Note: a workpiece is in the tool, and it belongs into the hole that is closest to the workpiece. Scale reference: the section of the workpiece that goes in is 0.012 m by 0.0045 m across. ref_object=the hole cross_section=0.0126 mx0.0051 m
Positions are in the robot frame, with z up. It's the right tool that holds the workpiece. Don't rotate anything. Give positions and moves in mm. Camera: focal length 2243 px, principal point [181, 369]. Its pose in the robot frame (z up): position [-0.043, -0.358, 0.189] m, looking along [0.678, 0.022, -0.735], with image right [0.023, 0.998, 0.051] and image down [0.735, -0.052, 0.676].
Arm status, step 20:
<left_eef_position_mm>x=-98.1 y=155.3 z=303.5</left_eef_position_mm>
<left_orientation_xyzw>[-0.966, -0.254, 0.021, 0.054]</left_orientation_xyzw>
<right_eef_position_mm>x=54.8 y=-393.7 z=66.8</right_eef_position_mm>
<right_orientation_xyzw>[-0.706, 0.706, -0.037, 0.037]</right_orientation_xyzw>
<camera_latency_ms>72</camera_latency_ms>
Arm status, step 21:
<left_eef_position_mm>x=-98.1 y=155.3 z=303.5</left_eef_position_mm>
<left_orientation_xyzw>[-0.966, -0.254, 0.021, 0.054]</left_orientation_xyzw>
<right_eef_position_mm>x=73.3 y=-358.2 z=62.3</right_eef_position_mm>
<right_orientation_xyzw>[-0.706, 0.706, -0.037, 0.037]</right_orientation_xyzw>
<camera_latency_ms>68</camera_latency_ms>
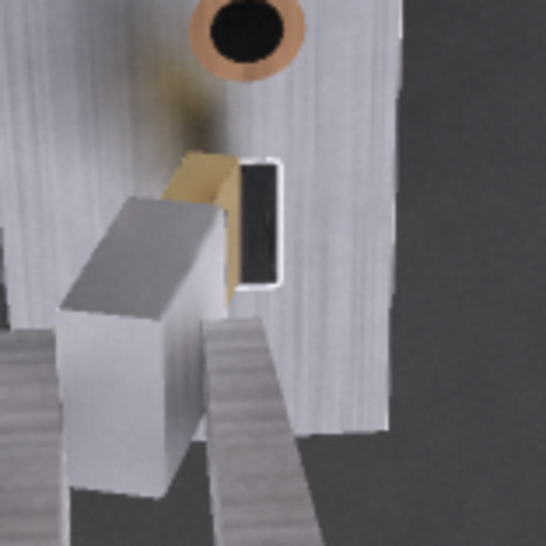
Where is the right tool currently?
x=73.3 y=-358.2 z=62.3
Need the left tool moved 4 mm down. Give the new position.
x=-98.1 y=155.3 z=299.5
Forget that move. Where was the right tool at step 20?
x=54.8 y=-393.7 z=66.8
